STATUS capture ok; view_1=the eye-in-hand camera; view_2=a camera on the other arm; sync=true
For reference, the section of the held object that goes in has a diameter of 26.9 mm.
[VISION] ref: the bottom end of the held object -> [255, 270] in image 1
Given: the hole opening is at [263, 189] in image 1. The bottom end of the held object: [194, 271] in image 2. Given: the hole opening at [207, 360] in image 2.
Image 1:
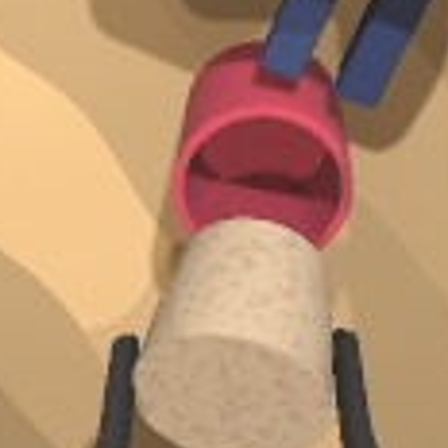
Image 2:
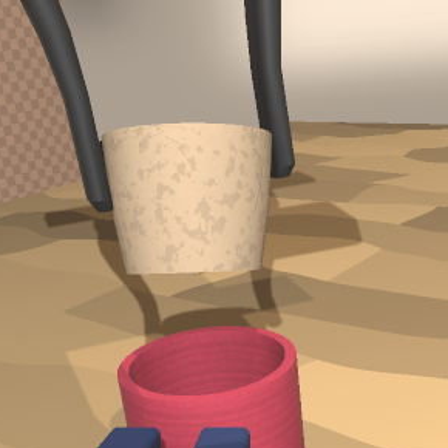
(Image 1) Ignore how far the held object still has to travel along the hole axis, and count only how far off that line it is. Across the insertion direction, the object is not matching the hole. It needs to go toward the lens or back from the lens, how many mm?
Toward the lens, 6.2 mm.
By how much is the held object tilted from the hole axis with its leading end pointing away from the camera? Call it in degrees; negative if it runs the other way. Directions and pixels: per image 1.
-15
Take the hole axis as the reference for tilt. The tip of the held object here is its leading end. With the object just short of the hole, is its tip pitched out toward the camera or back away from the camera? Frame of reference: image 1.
Out toward the camera
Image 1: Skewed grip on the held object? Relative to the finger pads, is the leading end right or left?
Right
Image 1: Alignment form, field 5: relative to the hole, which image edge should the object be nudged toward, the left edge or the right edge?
Right edge
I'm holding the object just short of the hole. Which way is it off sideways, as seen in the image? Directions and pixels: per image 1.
Left.
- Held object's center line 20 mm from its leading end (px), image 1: [233, 385]
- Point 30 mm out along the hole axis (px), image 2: [183, 187]
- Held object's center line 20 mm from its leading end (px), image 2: [188, 153]
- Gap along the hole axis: 14.1 mm
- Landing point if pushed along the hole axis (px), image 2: [204, 346]
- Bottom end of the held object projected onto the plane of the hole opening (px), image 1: [256, 221]
